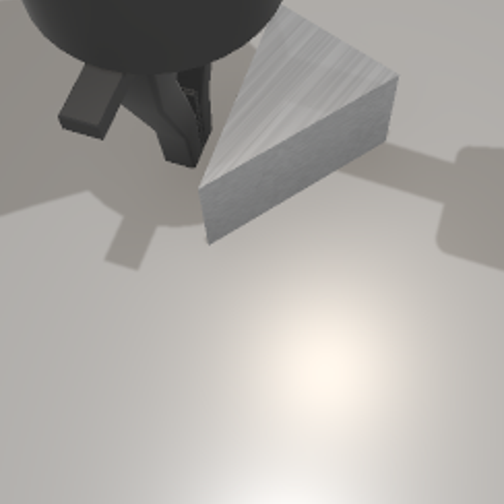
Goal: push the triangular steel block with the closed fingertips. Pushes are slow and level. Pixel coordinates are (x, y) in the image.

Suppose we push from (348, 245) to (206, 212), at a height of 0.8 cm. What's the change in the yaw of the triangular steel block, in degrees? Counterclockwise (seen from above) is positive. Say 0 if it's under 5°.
-27
